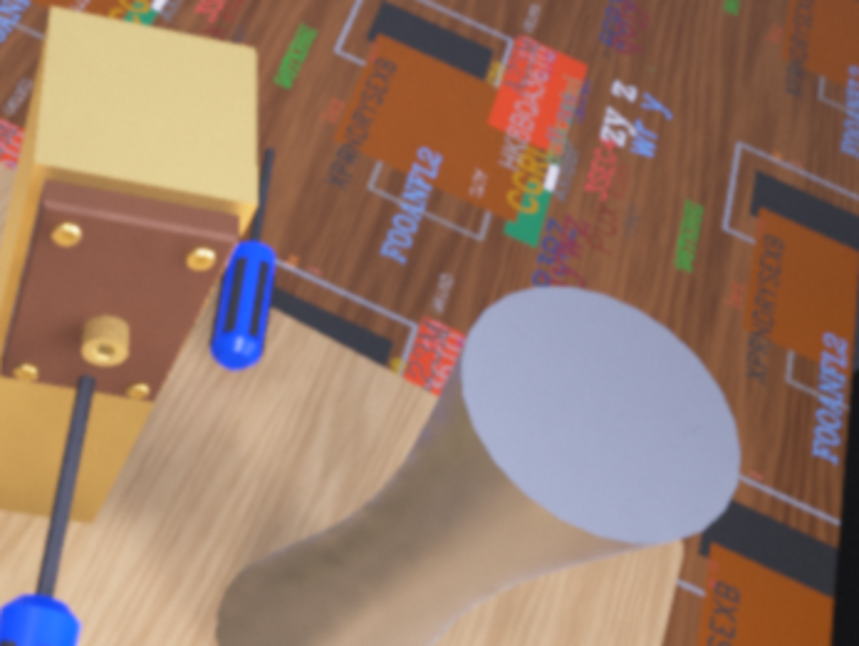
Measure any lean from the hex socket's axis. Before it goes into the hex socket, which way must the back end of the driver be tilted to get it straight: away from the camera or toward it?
The back end must be tilted 7° toward the camera.
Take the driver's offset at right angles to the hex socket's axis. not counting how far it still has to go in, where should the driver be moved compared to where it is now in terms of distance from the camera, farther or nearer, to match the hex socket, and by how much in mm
nearer, 2.8 mm
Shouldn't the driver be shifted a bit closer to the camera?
Yes
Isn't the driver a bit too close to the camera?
No
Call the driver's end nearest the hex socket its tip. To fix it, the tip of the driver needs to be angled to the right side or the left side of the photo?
It needs to be angled to the left side.
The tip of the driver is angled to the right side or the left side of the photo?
It is angled to the right side.
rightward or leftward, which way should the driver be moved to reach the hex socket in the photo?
rightward
